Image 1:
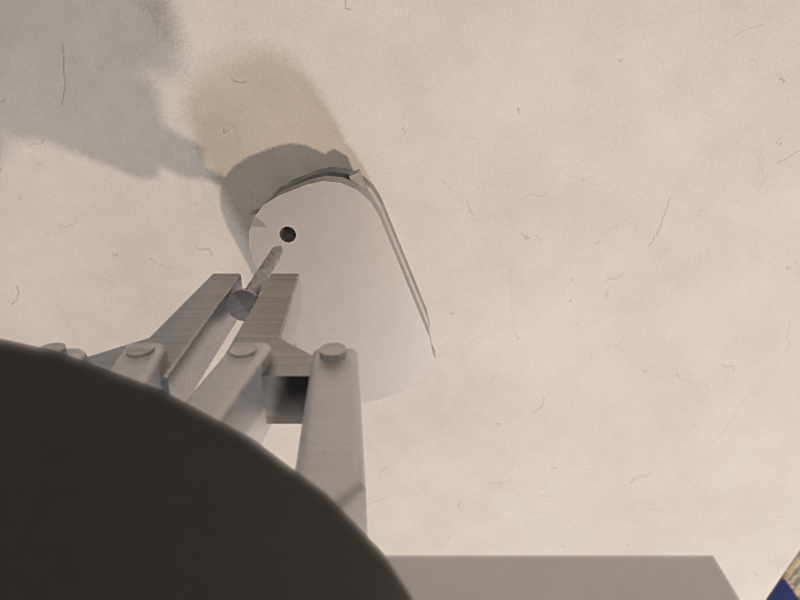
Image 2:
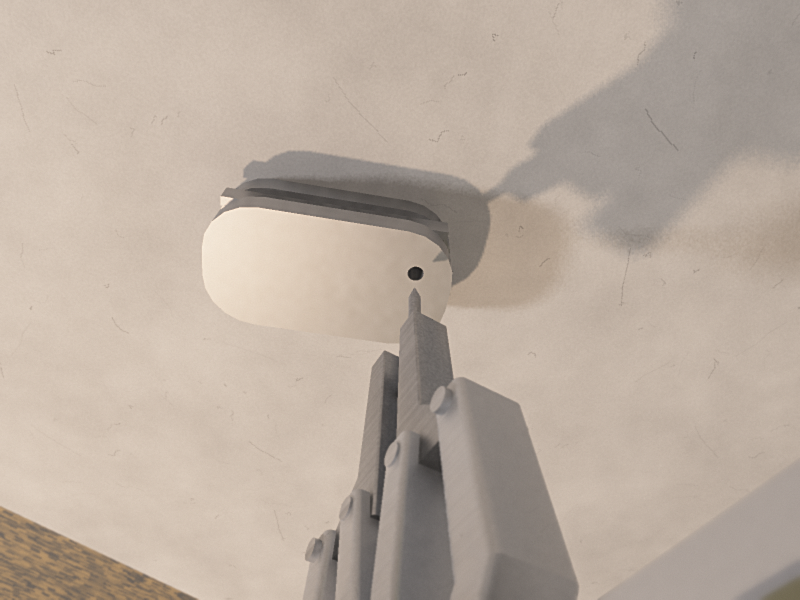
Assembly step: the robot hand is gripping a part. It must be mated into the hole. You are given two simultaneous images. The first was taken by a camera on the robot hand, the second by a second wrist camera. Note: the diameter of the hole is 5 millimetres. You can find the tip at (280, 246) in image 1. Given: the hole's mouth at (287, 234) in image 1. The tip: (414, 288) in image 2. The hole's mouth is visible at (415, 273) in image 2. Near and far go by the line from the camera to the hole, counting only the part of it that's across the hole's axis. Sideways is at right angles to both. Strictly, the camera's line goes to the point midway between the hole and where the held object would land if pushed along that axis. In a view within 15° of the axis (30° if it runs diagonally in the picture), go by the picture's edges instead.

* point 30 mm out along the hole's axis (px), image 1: (266, 269)
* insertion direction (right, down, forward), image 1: [0.00, -0.40, 0.92]
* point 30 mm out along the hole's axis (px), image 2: (415, 331)
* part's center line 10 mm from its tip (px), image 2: (414, 307)
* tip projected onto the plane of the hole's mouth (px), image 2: (414, 271)
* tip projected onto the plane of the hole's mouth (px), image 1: (286, 236)
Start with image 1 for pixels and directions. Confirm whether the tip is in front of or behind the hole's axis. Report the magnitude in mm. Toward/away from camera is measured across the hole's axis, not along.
0.8 mm behind
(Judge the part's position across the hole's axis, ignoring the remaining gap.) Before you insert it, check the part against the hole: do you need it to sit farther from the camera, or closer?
Closer
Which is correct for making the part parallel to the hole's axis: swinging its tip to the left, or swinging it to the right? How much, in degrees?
0 deg
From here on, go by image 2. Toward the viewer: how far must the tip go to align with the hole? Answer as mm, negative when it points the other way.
-0.7
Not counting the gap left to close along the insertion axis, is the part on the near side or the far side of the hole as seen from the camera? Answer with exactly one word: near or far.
near
